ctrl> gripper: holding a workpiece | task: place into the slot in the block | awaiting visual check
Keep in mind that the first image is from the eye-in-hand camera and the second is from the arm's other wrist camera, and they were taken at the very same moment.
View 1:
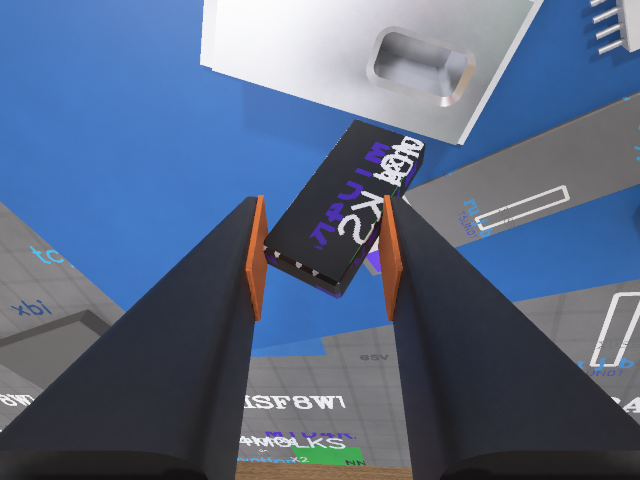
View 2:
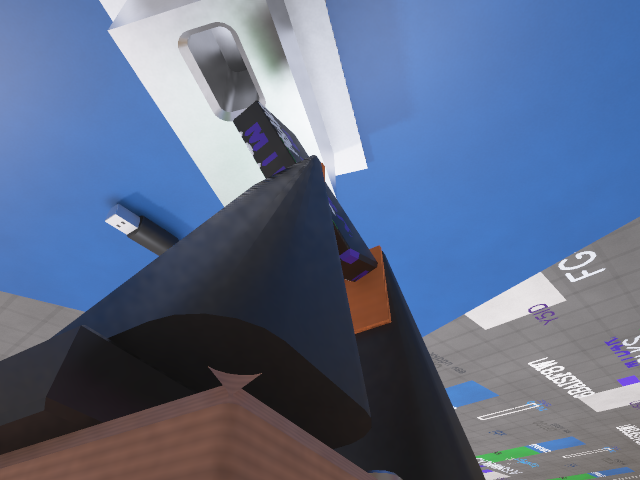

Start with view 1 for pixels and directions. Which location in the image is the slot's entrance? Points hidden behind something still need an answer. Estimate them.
x=420, y=68
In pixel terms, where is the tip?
x=389, y=139
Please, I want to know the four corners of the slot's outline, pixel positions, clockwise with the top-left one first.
x=386, y=31, x=472, y=59, x=450, y=102, x=370, y=77
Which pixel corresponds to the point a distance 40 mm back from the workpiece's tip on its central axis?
x=307, y=261
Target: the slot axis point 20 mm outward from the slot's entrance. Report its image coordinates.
x=424, y=99
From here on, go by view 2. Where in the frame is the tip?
x=264, y=126
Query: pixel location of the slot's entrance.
x=224, y=76
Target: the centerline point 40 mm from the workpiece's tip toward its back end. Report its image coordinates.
x=344, y=256
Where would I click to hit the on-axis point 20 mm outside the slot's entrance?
x=215, y=119
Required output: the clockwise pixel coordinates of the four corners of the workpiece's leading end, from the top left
x=233, y=118, x=255, y=100, x=291, y=133, x=273, y=149
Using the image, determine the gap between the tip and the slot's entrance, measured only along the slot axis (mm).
22 mm
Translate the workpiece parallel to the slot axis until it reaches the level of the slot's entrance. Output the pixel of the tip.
x=269, y=79
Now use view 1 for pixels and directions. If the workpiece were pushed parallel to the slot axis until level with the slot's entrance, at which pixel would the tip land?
x=390, y=102
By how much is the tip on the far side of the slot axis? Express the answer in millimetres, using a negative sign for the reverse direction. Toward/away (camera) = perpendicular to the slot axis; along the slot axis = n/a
9
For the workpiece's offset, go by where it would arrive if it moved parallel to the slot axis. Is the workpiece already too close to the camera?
No
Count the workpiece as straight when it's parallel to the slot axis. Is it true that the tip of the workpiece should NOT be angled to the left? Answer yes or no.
no
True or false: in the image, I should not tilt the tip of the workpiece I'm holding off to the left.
False
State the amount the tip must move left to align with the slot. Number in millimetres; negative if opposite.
-9
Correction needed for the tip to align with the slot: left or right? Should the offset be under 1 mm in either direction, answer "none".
right
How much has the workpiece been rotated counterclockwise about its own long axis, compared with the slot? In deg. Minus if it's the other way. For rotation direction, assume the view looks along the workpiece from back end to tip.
15
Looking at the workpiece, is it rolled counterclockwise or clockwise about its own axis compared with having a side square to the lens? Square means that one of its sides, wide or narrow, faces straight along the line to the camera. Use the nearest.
counterclockwise
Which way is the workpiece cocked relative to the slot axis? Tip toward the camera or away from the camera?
toward
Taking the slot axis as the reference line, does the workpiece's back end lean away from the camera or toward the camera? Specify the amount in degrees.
away, 13°
